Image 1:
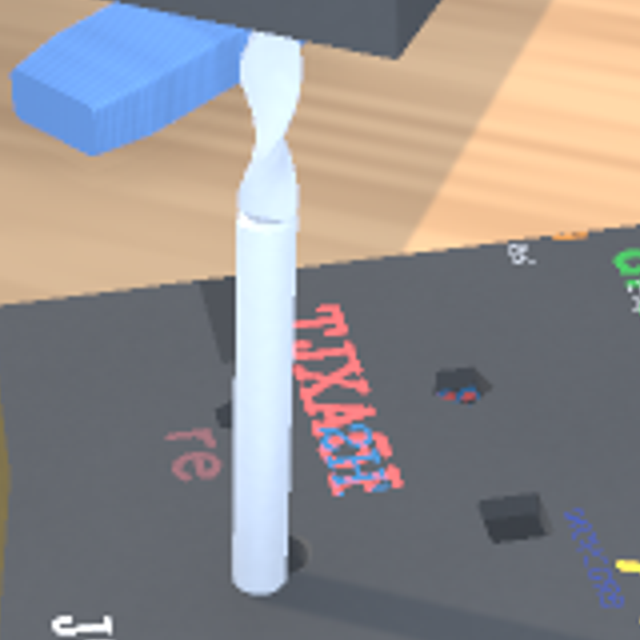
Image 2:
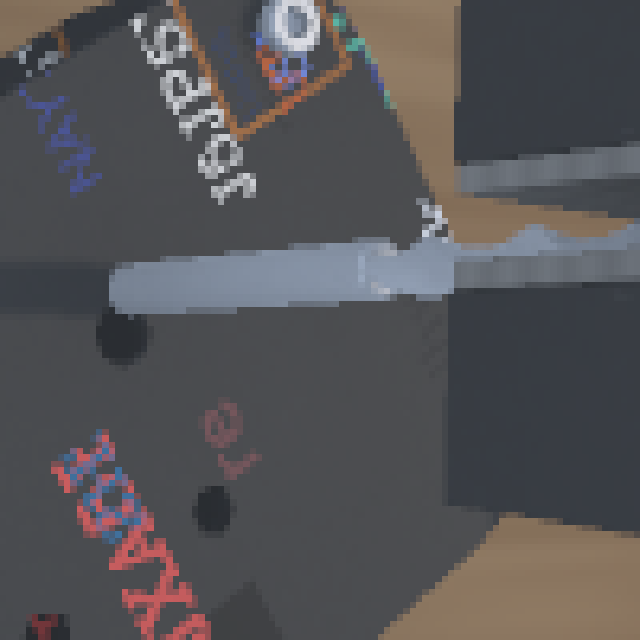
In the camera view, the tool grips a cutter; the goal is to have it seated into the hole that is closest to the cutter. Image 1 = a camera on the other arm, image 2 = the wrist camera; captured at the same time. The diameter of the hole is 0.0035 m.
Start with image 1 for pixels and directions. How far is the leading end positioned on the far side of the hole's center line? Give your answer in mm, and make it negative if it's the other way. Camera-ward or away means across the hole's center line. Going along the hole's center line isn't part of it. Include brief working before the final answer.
Image 1: leading end at (259,579), hole at (278,552)
Image 2: leading end at (127,290), hole at (122,334)
Let g be the gap along the axis, d the offset away from image 1's camera, and s the offset to the right in image 1
s ≈ -1.2 mm
In image 1 it looks -1.6 mm out along the axis: 0.74 g + 0.68 d = -1.6
In image 2 it looks -2.7 mm across the axis (down is positive): 0.95 d + 0.32 s = -2.7
Solving: g = 0.1 mm, d = -2.4 mm
=> -2.4
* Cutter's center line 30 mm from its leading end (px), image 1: (268,157)
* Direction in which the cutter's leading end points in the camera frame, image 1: [-0.03, 0.80, 0.60]
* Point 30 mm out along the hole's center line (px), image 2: (437,320)
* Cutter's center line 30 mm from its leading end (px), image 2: (425,266)
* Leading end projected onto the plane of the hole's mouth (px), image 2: (125,290)
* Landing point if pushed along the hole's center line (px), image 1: (259,581)
